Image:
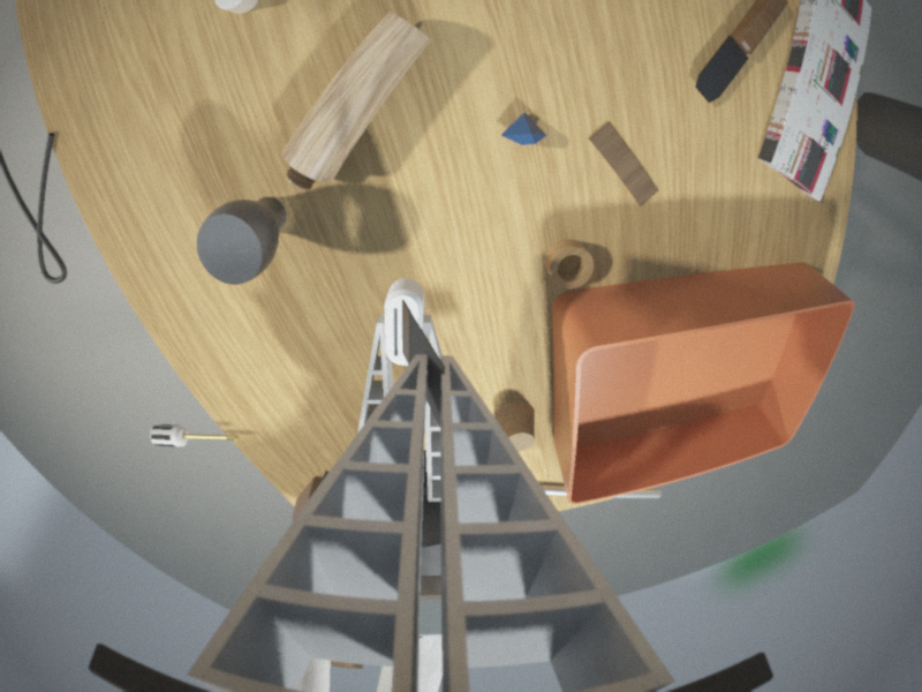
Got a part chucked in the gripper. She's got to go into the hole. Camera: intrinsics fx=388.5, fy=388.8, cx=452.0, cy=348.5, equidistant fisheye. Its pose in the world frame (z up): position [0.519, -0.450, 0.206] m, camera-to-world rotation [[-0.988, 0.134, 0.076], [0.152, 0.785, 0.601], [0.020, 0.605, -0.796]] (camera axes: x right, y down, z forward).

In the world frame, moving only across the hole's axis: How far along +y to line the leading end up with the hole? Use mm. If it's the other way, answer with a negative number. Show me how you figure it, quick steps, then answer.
Move right ≈ -2.3 mm, along [-0.92, 0.39, 0.03]
Move to the far side ≈ 12.9 mm, along [0.39, 0.91, 0.13]
y: -2.3 × 0.39 + 12.9 × 0.91 = 10.8 mm
Final answer: +10.8
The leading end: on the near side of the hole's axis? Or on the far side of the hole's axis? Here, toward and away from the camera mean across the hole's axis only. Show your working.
Leading end at (402, 326), hole at (395, 333)
Gap along the axis ≈ 18.5 mm
Pushed straight in, it lands at (406, 306)
Its miss has a component of 27.9 px to the near side
Scale that way ≈ 2.17 px/mm
Offset = 27.9 / 2.17 = 12.9 mm
Final answer: near side
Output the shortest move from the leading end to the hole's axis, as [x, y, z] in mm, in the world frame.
[7.2, 10.8, 1.6]
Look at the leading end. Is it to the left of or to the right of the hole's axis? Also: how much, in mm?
2.3 mm right
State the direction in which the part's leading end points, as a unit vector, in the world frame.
[0.34, 0.01, -0.94]
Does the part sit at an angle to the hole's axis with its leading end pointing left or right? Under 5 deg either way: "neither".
left
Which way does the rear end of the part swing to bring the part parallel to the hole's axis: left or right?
left
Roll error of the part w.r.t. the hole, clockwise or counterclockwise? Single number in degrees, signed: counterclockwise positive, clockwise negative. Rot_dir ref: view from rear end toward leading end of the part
+1
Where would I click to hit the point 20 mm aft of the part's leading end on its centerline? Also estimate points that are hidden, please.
(418, 355)
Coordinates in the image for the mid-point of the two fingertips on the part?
(434, 370)
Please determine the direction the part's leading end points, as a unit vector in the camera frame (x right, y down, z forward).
[-0.36, -0.52, 0.78]
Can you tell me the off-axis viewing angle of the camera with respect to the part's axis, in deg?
32
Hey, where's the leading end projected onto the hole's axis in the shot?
(390, 355)
